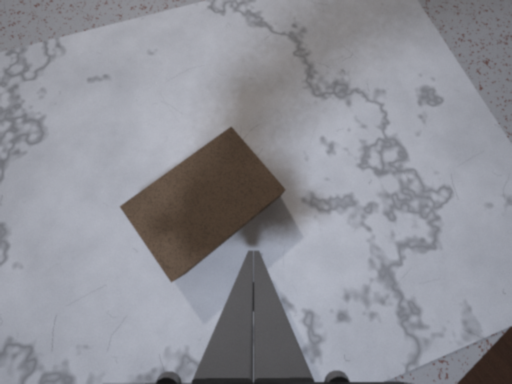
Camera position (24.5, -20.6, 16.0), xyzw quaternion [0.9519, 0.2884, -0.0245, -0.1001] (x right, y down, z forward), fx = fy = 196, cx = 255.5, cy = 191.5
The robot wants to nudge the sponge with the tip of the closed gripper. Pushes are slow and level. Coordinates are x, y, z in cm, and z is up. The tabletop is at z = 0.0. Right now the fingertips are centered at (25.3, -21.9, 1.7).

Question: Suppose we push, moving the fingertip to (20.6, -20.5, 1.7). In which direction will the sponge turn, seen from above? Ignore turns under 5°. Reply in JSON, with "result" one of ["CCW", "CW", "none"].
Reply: {"result": "none"}

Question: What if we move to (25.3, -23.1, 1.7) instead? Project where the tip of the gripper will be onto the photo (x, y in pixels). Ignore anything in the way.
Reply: (243, 271)
